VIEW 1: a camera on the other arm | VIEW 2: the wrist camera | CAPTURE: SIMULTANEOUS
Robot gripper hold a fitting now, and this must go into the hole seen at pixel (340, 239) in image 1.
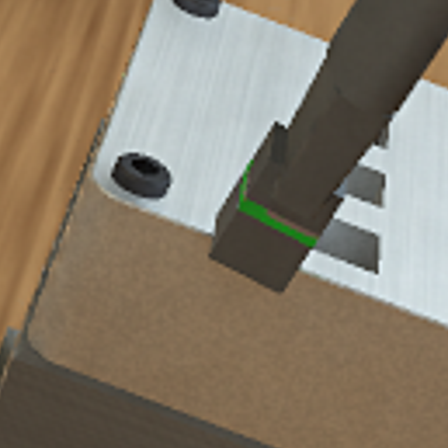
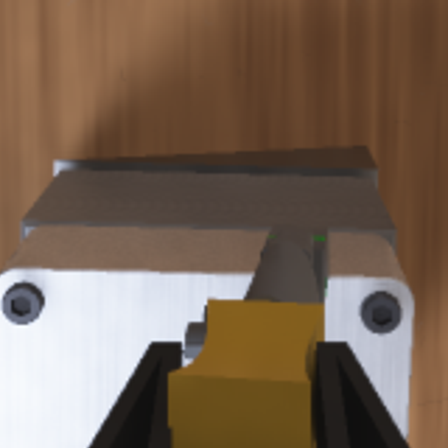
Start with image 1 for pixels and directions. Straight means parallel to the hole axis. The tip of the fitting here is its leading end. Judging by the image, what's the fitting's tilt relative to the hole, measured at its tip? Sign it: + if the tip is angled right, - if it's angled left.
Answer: -8°

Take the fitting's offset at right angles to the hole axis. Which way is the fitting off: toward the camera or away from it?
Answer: Toward the camera, 16 mm.

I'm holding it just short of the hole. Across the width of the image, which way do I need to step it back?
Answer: To the right.
